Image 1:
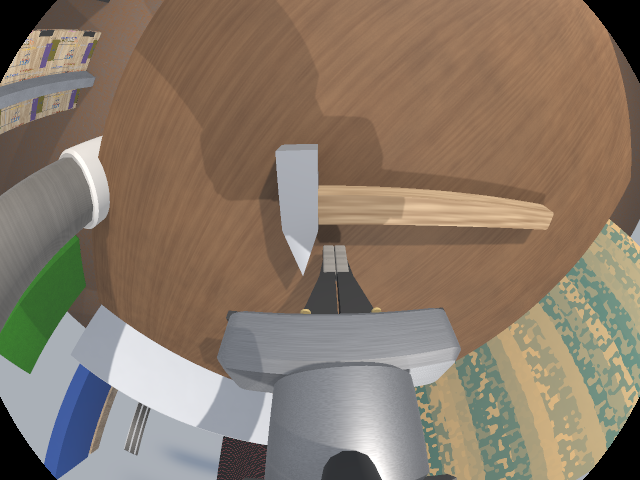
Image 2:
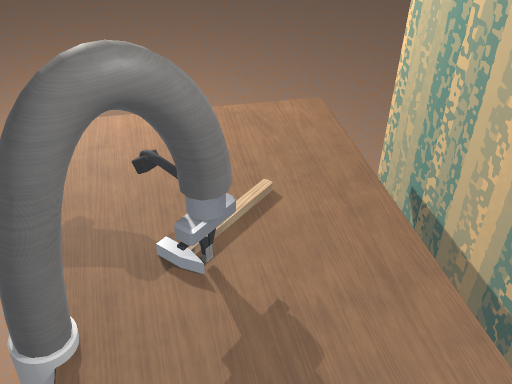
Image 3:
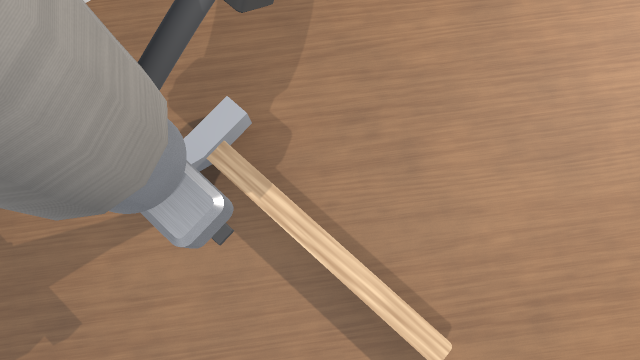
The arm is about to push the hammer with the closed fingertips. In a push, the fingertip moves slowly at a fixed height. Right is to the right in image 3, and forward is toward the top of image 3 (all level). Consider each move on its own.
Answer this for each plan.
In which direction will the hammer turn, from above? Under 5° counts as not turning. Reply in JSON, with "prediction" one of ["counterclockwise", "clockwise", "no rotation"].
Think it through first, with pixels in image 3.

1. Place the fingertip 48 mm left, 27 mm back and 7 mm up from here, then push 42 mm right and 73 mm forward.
Center of mass: (226, 155)
Path: (129, 226) to (189, 138)
Looking along the push, its line passes 32 mm left of the center of mass.
Pushing on the left turns it clockwise.
Answer: {"prediction": "clockwise"}

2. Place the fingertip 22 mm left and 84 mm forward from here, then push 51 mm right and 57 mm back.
Center of mass: (226, 155)
Path: (177, 98) to (232, 161)
Looking along the push, its line passes 1 mm left of the center of mass.
That leaves almost no lever to turn it.
Answer: {"prediction": "no rotation"}

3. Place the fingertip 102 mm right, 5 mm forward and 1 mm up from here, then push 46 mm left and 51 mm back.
Center of mass: (226, 155)
Path: (319, 187) to (261, 251)
Looking along the push, its line passes 76 mm left of the center of mass.
Pushing on the left turns it clockwise.
Answer: {"prediction": "clockwise"}

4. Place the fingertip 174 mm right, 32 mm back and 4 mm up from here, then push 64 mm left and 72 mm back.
Center of mass: (226, 155)
Path: (409, 232) to (328, 329)
Looking along the push, its line passes 154 mm left of the center of mass.
Pushing on the left turns it clockwise.
Answer: {"prediction": "clockwise"}
